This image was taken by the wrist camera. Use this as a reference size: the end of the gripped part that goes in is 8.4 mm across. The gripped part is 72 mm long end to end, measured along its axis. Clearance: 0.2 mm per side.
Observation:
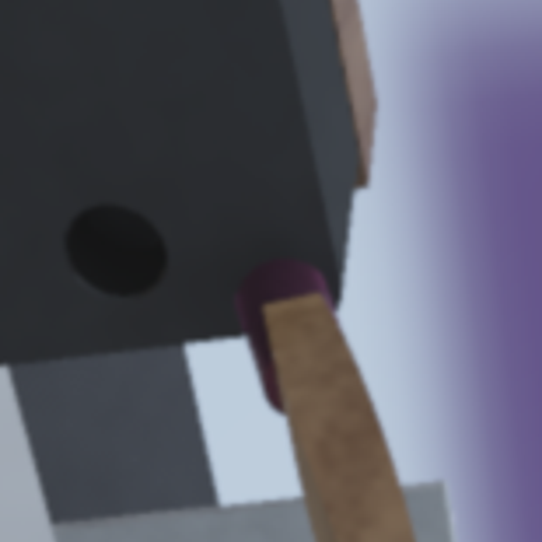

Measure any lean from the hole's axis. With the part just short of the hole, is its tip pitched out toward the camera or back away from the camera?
Out toward the camera
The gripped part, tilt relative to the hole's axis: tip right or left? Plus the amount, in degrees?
18 deg left
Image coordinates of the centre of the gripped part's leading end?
[280, 295]
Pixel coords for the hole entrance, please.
[115, 253]
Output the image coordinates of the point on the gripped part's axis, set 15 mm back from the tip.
[316, 401]
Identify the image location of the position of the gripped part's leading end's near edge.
[291, 258]
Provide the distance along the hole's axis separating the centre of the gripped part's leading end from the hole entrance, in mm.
1.3
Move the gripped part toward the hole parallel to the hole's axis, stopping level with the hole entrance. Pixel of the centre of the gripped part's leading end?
[281, 288]
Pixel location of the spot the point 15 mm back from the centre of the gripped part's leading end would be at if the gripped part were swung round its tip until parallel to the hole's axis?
[266, 383]
